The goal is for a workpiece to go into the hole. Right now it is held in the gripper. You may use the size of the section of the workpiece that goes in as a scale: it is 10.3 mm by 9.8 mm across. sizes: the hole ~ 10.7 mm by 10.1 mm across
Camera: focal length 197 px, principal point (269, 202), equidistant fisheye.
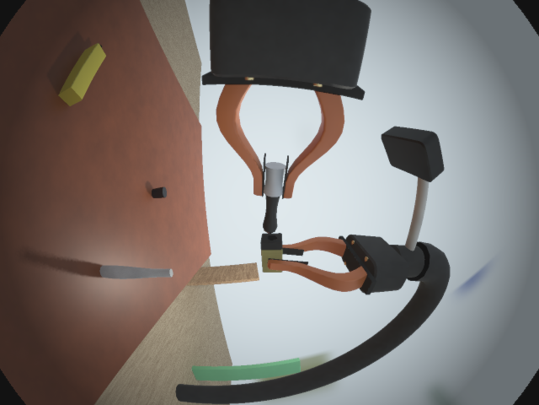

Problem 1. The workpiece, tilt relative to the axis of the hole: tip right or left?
left
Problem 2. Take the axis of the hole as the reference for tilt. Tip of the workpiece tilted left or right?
Left
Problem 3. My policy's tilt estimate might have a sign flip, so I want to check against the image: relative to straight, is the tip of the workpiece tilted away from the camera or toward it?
The tip is tilted away from the camera.
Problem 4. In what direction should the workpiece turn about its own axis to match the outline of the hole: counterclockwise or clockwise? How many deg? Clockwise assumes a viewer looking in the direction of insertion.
Can't tell exactly from this view: probably between 32° clockwise and 10° counterclockwise. A closer look or another angle would help.
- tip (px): (269, 230)
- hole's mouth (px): (271, 237)
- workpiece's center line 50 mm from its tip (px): (274, 177)
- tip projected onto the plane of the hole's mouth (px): (269, 237)
